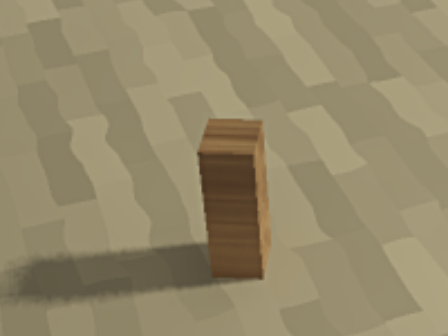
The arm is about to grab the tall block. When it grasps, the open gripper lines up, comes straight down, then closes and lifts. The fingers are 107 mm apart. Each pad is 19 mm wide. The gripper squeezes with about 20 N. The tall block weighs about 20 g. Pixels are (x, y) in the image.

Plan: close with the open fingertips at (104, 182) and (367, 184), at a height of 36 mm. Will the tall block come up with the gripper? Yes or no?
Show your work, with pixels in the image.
Way in: clear.
The fingers overlap it by 26 mm from their tips.
Width at the pads: 21 mm
Once gripped, the pads press on it head-on.
Weight: about 20 g
Center of mass: (236, 200), 7 mm horizontally from the middle of where it's gripped
The pads can hold that.
Answer: Yes
